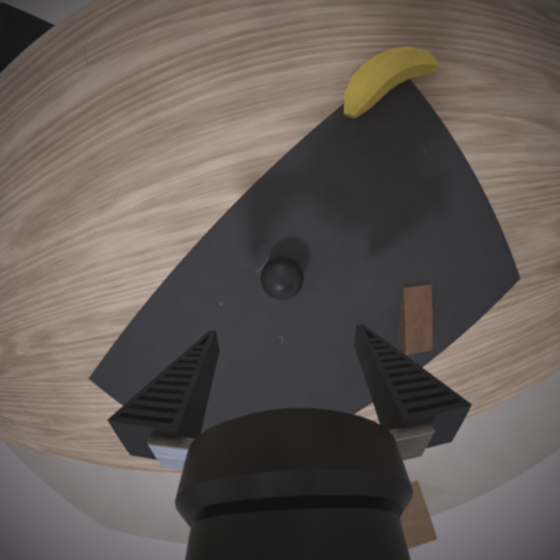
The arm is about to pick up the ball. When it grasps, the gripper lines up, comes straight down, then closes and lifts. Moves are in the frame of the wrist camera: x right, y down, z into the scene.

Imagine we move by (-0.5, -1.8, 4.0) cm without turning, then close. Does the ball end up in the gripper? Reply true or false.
false

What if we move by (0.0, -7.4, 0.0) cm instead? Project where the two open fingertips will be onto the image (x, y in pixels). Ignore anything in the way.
(217, 221) and (354, 216)

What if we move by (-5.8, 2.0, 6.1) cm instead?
(169, 346) and (265, 346)
